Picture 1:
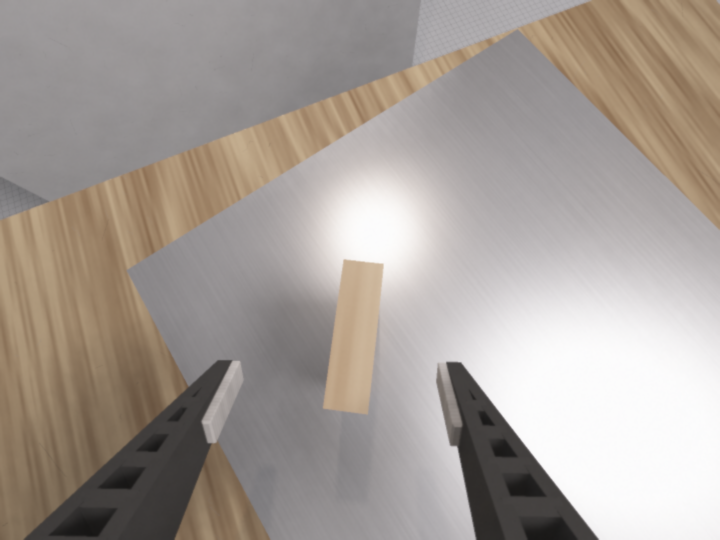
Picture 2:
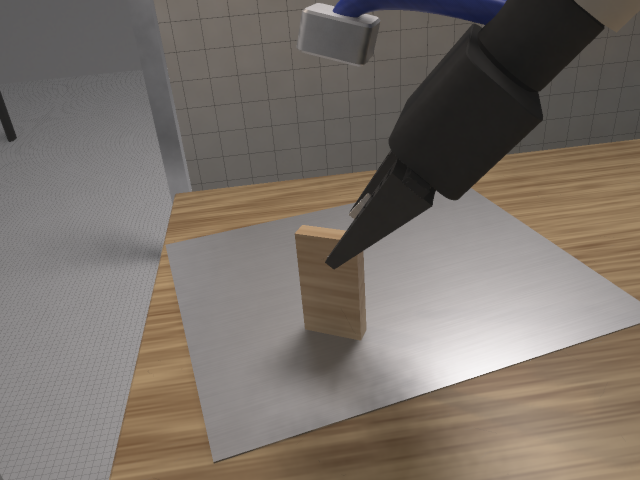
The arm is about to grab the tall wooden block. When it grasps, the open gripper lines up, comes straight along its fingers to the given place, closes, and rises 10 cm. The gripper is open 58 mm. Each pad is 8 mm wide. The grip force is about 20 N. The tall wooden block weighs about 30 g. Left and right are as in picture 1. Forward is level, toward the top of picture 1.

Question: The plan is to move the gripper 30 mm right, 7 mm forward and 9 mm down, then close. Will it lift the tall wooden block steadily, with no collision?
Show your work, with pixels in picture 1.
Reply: Open fingertips: (345, 346) and (525, 347)
Their height above the table: 75 mm
Way in: a finger hits the tall wooden block at (325, 387).
Answer: No.
